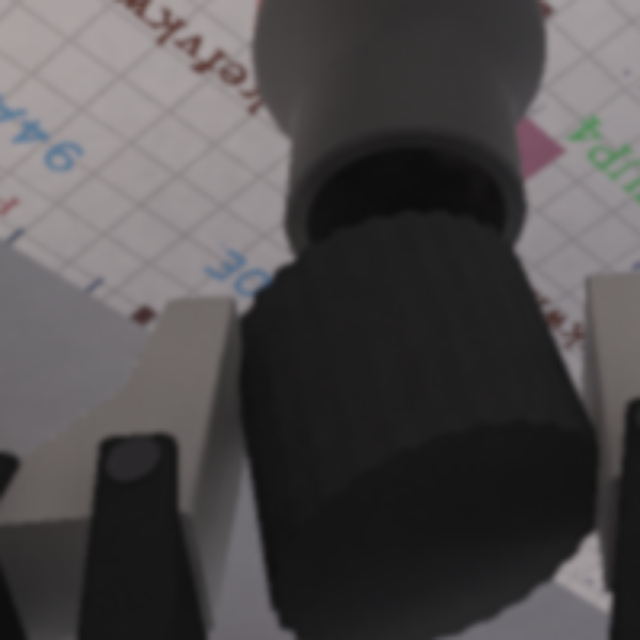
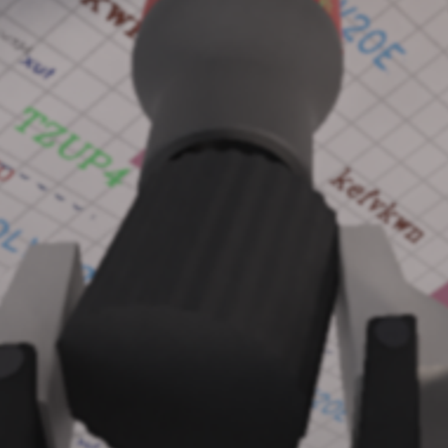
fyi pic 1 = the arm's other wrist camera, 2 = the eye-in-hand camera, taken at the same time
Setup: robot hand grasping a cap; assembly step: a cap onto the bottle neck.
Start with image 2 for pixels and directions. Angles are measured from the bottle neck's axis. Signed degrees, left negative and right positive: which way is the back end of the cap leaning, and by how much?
-12°
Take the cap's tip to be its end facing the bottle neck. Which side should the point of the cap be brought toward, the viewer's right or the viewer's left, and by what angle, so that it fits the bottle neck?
The viewer's left, 12°
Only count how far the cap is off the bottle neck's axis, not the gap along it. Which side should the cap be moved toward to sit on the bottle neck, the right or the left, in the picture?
left
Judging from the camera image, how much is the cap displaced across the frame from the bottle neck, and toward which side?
3 mm toward the right
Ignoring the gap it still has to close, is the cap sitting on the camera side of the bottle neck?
Yes
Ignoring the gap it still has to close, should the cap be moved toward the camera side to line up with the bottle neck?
No
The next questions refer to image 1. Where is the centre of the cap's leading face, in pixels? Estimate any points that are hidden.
(385, 322)
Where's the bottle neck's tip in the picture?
(408, 222)
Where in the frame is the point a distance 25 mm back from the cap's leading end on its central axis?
(439, 504)
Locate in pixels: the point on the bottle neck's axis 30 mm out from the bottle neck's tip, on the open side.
(414, 422)
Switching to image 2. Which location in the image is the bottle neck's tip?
(226, 194)
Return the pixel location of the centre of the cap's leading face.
(239, 235)
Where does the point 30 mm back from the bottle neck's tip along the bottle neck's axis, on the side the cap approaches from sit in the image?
(211, 341)
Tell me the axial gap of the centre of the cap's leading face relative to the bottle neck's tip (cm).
1.3 cm
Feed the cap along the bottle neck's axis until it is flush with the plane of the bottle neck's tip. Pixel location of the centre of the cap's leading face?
(243, 179)
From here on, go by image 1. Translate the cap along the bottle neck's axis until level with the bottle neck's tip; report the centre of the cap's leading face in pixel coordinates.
(385, 244)
